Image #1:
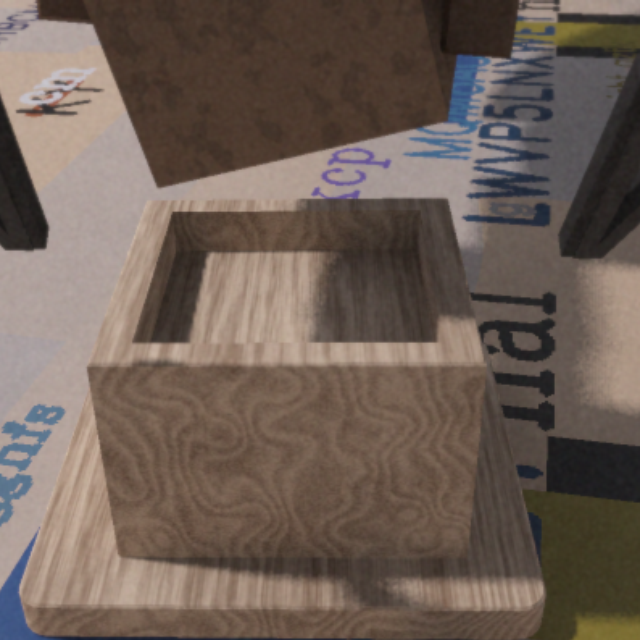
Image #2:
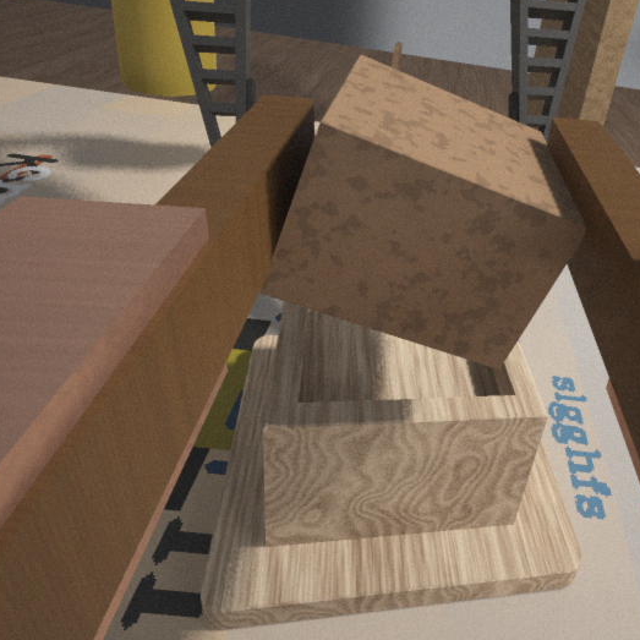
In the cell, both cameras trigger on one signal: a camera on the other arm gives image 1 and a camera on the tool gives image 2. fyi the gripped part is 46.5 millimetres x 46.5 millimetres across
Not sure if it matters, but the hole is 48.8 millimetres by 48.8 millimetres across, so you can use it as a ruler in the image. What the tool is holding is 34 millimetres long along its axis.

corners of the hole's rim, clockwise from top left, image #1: (172, 212), (420, 209), (443, 342), (131, 343)
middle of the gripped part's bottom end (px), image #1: (319, 104)
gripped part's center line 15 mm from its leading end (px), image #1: (294, 16)
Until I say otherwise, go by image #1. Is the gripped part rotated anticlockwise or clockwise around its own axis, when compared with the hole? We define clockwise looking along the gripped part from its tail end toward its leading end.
clockwise
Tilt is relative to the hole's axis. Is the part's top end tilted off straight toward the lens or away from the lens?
Away from the lens, 2 degrees.
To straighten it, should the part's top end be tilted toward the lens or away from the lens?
Toward the lens, 2 degrees.
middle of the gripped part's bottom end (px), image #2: (394, 263)
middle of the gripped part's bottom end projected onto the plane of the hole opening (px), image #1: (321, 244)
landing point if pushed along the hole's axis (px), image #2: (384, 352)
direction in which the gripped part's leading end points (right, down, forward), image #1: [0.29, 0.81, 0.51]
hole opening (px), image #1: (291, 269)
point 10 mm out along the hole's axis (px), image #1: (290, 217)
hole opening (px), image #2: (401, 324)
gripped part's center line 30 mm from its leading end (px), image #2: (449, 146)
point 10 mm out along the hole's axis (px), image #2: (405, 294)
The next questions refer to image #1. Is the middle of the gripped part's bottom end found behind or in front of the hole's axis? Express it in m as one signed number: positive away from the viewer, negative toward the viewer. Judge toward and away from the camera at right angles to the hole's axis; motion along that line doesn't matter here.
0.010
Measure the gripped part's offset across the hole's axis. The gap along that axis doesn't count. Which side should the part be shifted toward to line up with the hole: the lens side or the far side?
the lens side
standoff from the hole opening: 0.026 m
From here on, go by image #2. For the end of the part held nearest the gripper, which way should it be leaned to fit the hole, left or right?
left
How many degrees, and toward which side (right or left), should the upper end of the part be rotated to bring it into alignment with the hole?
16° to the left
